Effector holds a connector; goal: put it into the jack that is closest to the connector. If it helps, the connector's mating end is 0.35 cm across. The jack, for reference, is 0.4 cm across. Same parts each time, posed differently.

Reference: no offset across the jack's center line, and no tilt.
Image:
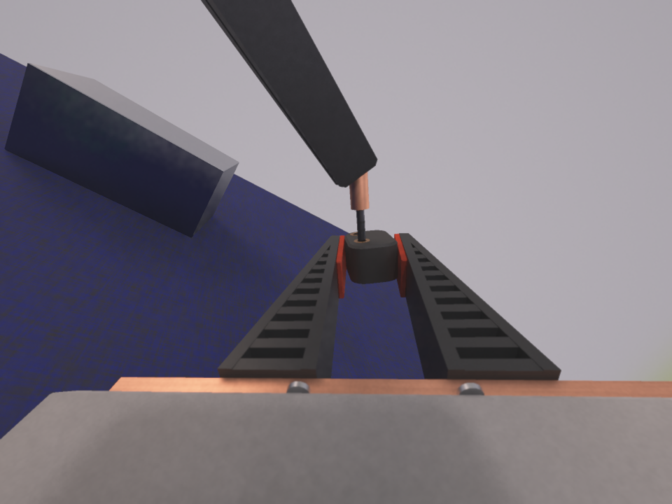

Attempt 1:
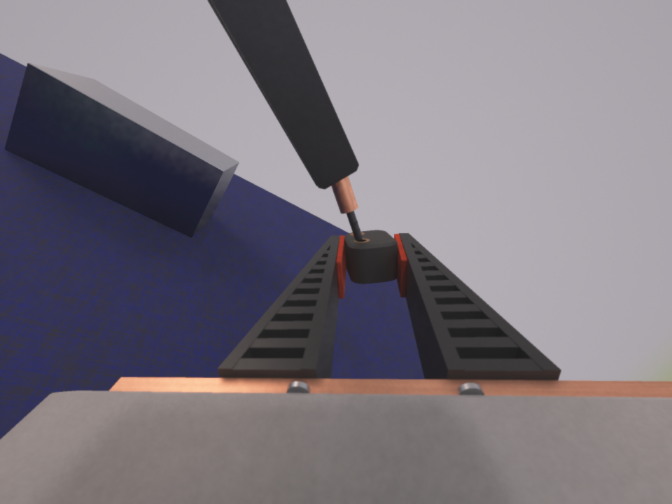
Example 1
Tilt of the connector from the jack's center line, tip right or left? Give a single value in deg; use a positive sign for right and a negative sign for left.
14
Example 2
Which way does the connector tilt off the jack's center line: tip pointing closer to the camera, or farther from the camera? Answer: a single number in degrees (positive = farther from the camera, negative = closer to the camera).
4

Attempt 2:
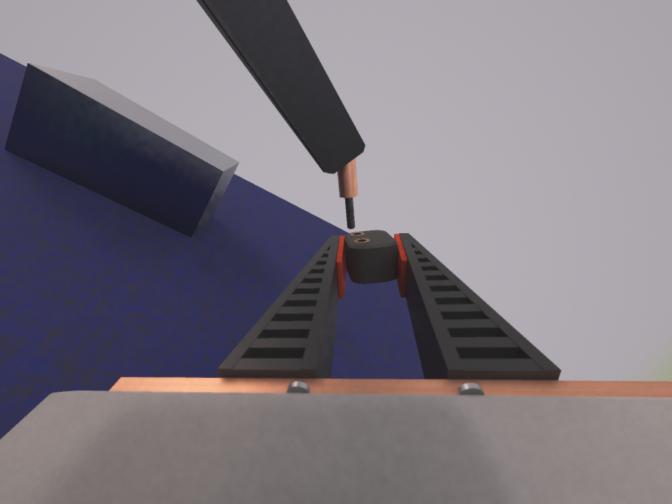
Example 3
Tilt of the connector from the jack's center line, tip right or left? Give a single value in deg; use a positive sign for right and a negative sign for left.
1
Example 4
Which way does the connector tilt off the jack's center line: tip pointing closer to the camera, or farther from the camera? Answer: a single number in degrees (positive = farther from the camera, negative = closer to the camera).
2
